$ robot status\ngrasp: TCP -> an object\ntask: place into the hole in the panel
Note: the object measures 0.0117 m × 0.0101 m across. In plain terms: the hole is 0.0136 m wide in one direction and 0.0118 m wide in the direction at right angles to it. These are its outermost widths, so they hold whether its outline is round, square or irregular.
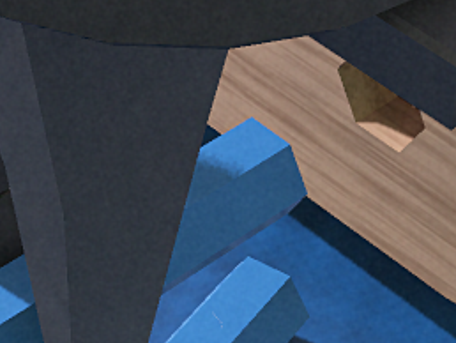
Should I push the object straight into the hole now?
Yes. It's lined up and straight, so slide it straight in.

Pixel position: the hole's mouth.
(380, 98)

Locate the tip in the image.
(269, 166)

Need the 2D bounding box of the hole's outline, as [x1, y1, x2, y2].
[339, 46, 423, 149]

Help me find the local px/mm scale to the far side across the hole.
5.2

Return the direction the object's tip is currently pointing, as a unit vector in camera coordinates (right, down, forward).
[0.74, -0.44, 0.51]

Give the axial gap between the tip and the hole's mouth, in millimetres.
17.4 mm

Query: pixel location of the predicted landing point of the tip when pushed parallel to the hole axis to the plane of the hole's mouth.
(382, 95)
